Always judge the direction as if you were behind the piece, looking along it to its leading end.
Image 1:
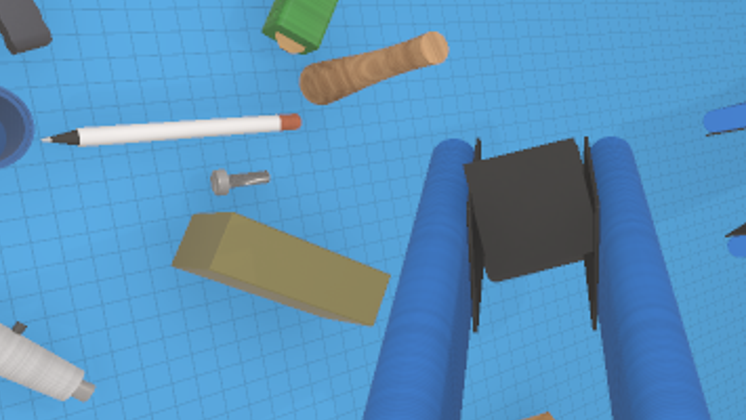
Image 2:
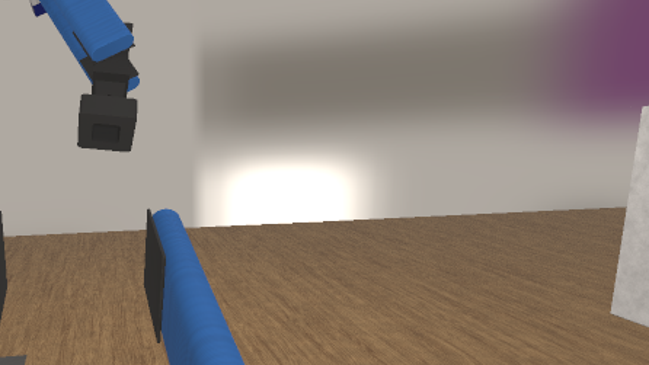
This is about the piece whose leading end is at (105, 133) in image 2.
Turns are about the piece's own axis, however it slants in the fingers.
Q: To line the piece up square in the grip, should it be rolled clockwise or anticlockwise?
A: clockwise

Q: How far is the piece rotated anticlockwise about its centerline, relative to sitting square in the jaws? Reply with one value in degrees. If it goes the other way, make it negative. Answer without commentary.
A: 13

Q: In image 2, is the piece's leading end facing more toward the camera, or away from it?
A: toward
